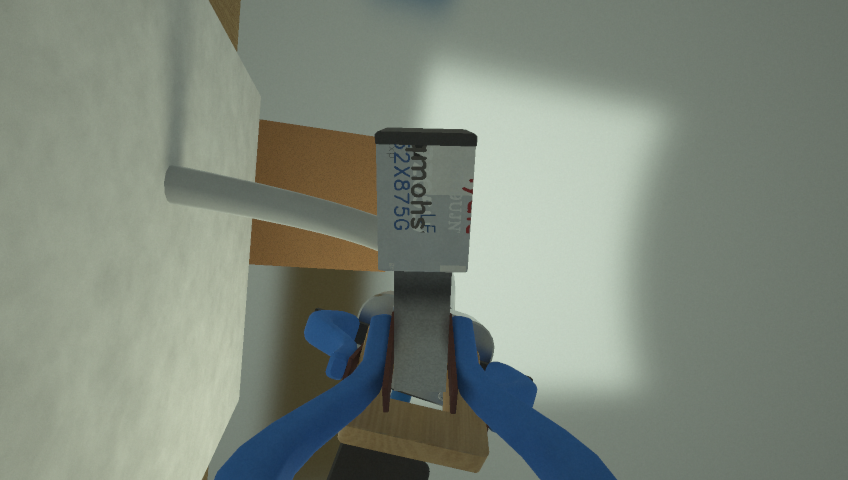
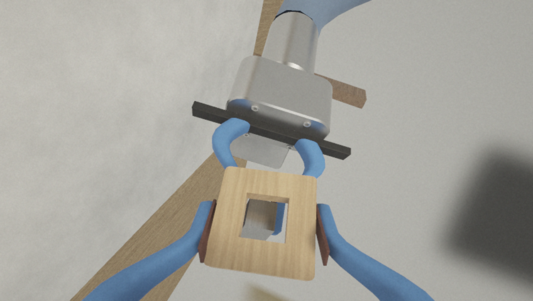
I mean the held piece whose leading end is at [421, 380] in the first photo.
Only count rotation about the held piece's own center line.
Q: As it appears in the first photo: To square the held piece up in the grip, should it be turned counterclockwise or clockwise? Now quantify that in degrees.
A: 6 deg clockwise
